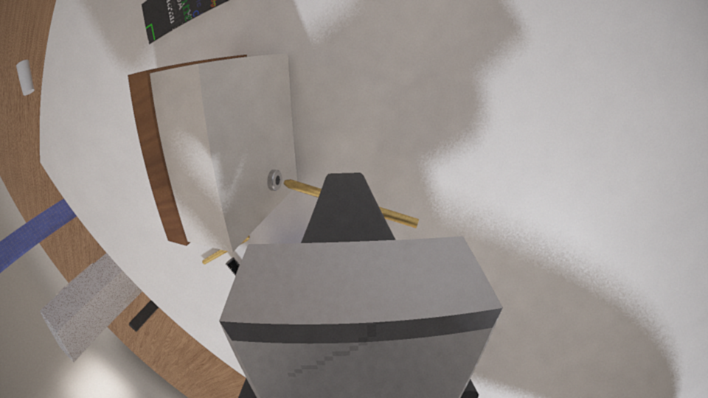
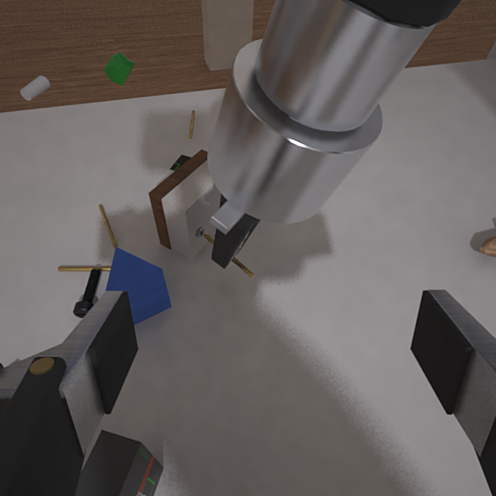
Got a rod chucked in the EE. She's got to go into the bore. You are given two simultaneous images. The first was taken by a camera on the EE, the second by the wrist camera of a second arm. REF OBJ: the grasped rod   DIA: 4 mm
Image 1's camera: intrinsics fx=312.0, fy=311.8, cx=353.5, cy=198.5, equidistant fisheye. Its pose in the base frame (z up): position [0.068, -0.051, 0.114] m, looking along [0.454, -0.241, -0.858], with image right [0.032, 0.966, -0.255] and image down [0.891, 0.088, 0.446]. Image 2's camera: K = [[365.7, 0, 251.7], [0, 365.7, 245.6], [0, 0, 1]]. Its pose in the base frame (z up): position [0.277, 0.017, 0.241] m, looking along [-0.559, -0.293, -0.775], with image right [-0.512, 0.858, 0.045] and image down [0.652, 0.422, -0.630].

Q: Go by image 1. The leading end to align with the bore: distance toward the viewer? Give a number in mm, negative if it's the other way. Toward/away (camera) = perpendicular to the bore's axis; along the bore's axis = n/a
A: -0.2
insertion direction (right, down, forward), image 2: [-0.85, -0.43, 0.30]
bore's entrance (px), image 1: (277, 180)
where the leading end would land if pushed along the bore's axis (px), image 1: (277, 181)
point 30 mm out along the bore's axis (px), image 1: (345, 186)
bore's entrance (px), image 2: (201, 233)
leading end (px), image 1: (284, 182)
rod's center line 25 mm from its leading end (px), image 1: (340, 199)
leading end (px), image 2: (204, 234)
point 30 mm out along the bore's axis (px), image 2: (231, 248)

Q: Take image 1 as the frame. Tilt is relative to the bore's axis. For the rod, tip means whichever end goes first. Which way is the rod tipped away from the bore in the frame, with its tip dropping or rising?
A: rising

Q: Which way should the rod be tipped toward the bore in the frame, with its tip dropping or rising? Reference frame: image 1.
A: dropping

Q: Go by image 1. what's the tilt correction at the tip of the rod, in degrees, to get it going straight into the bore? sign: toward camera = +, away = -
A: -6°

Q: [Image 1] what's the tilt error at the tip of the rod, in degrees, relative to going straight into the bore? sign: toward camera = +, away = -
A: +6°
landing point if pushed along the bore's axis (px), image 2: (201, 232)

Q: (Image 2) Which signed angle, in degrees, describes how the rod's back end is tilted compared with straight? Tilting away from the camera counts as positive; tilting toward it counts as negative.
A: -7°

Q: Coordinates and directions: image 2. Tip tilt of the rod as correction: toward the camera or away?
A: As correction, the tip should be tilted 7° toward the camera.
